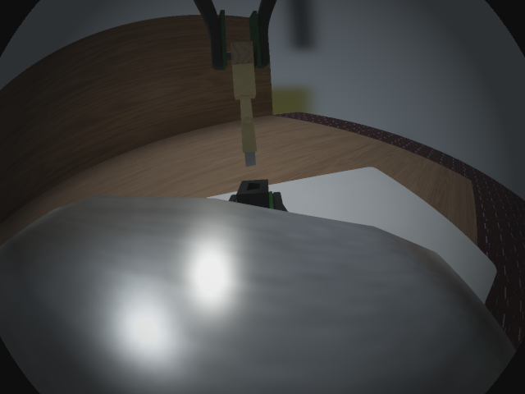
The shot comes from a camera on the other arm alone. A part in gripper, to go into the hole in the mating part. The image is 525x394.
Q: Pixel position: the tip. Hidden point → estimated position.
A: (250, 164)
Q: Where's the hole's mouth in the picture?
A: (253, 185)
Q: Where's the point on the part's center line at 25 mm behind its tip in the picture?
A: (246, 115)
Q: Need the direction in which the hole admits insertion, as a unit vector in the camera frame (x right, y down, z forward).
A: [0.07, 0.93, 0.37]
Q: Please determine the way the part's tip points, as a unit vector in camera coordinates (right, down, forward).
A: [0.07, 0.92, 0.38]
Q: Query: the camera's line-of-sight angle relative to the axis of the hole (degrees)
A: 72
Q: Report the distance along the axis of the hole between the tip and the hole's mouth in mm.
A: 11.7 mm
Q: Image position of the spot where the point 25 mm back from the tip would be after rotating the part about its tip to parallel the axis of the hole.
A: (246, 115)
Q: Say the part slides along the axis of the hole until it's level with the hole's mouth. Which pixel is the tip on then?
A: (252, 185)
